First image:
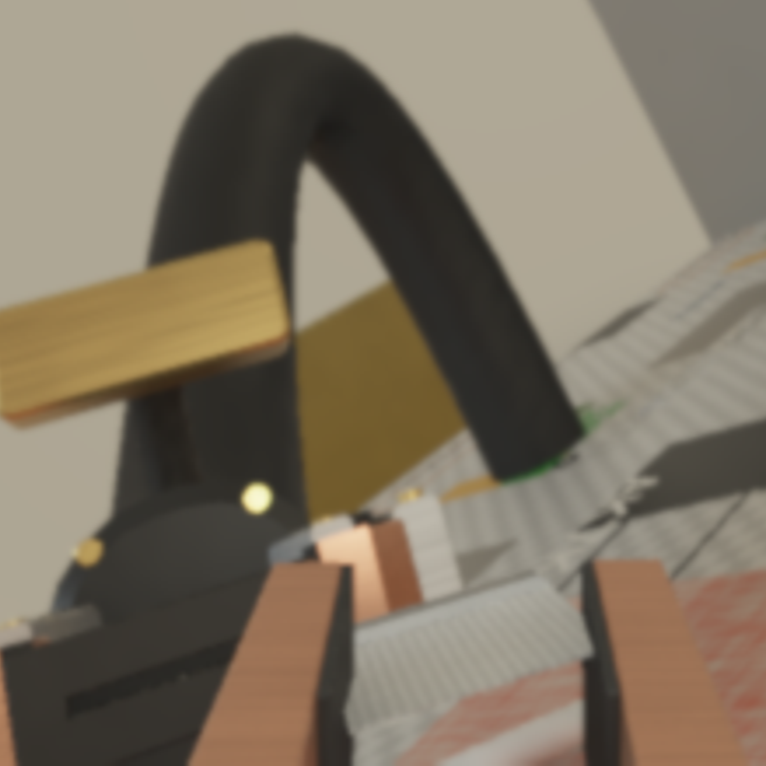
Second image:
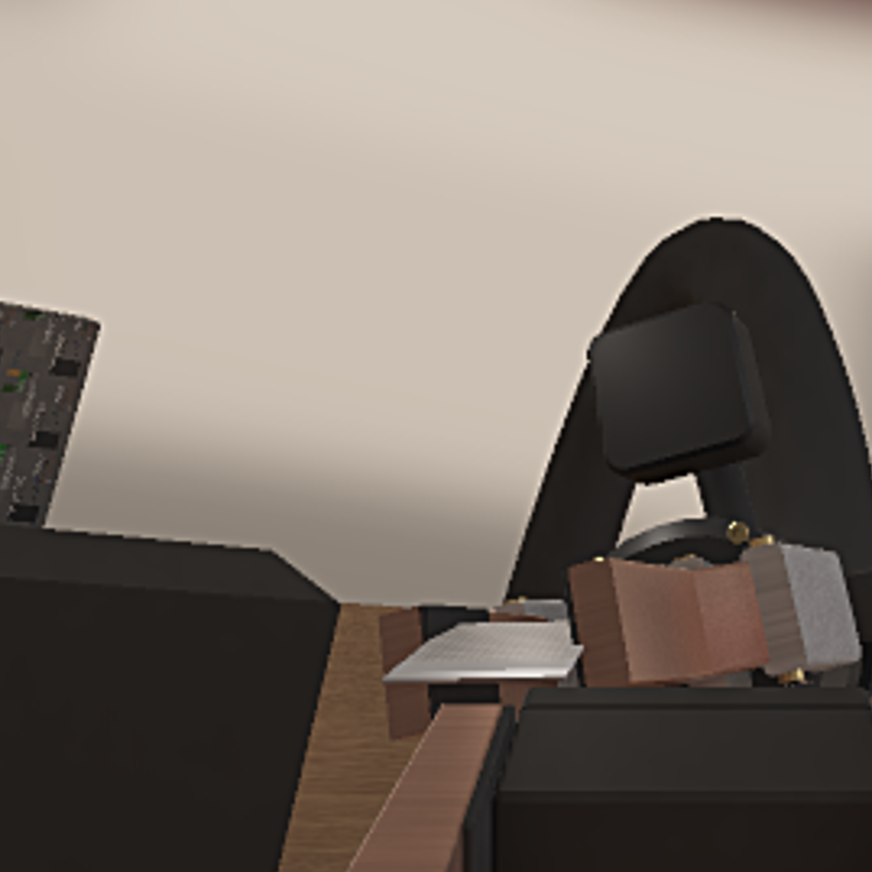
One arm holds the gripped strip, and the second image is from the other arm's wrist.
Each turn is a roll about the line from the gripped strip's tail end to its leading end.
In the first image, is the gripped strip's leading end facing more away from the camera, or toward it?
away
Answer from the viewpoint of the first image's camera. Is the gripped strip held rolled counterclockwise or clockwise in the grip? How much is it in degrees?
14° counterclockwise
